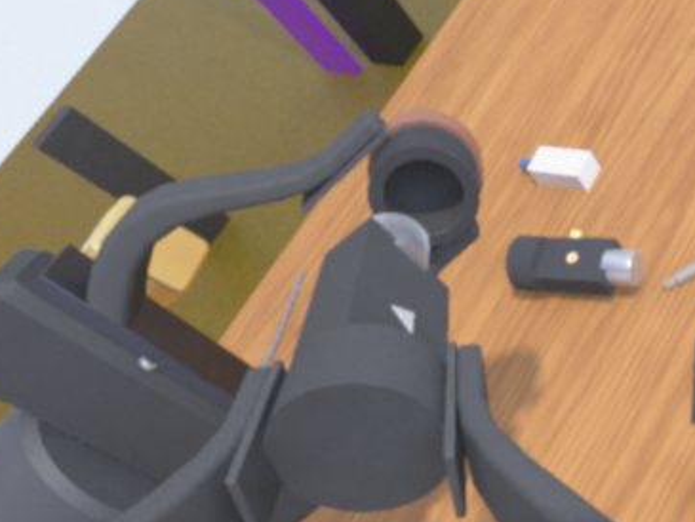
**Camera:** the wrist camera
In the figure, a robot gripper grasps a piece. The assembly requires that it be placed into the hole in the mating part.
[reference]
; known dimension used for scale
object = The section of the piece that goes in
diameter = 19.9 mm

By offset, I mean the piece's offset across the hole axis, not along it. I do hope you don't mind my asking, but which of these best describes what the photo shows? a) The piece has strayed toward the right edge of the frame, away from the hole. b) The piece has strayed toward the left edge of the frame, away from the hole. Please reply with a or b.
b
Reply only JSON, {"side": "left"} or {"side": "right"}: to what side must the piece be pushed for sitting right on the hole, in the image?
{"side": "right"}
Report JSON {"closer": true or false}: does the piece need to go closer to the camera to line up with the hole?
{"closer": true}
